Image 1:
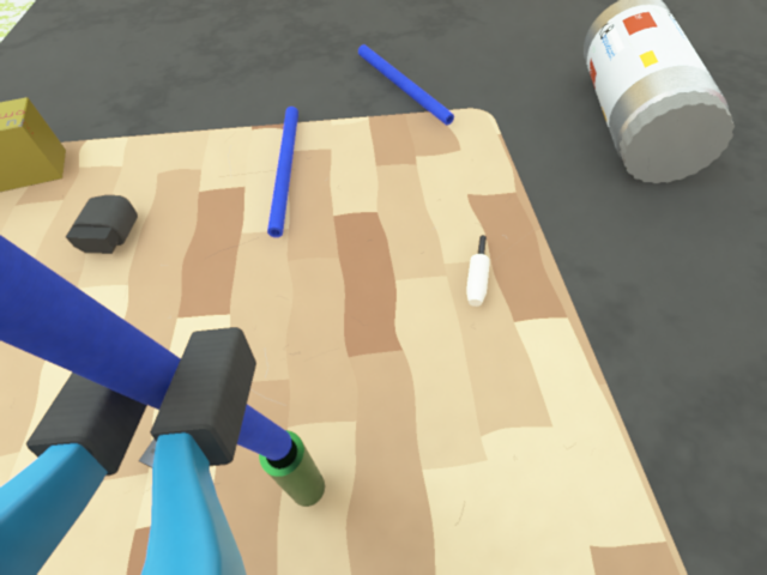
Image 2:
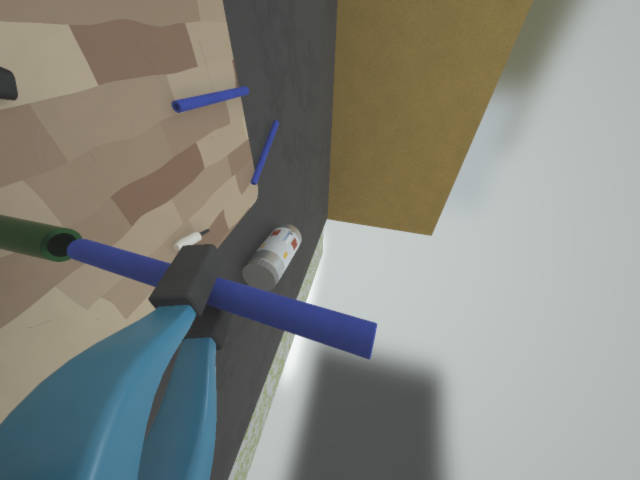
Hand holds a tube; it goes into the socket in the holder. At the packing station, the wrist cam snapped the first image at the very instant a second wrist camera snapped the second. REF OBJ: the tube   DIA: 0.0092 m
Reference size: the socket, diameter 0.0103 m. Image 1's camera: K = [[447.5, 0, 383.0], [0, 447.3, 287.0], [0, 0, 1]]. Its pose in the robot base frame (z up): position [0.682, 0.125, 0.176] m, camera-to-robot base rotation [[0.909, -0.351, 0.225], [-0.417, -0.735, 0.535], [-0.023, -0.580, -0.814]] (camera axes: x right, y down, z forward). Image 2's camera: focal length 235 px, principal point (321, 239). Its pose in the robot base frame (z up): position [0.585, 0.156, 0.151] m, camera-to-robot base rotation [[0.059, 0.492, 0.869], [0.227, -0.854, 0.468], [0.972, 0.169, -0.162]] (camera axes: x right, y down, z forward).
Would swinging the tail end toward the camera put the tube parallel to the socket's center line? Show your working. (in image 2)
If it were straight, the tube would be seen about 37° from end-on
It's seen about 29° from end-on
Its tail end leans 37 - 29 = 8° toward the camera, so its tip points away from the camera
So: No

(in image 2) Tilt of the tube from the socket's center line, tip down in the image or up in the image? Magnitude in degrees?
Up, 3 degrees

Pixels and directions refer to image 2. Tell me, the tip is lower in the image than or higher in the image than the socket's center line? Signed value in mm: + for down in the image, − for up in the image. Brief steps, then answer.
Tip at (81, 249), socket at (62, 245)
Gap along the axis ≈ 9.4 mm
Pushed straight in, it lands at (63, 245)
Its miss has a component of 0.5 px down in the image
Scale that way ≈ 2.52 px/mm
Offset = 0.5 / 2.52 = 0.2 mm
So: +0.2

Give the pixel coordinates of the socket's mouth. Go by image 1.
(281, 452)

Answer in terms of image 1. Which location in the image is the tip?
(276, 443)

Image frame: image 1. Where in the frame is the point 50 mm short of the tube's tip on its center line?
(204, 403)

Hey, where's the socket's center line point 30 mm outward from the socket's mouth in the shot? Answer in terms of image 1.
(258, 421)

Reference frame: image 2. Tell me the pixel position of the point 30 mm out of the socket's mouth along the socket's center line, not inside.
(122, 257)

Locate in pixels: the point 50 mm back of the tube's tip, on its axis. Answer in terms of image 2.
(171, 277)

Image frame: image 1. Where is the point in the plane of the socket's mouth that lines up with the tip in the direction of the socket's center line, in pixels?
(282, 452)
